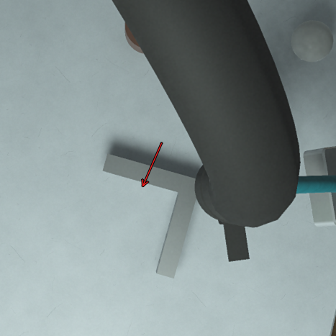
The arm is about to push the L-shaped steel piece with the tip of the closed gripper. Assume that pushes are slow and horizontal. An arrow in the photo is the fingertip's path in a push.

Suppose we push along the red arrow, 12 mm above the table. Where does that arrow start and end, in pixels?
From (161, 143) to (142, 185)

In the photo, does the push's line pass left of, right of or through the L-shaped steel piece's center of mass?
Left of it

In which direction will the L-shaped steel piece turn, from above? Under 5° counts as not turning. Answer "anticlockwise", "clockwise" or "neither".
anticlockwise
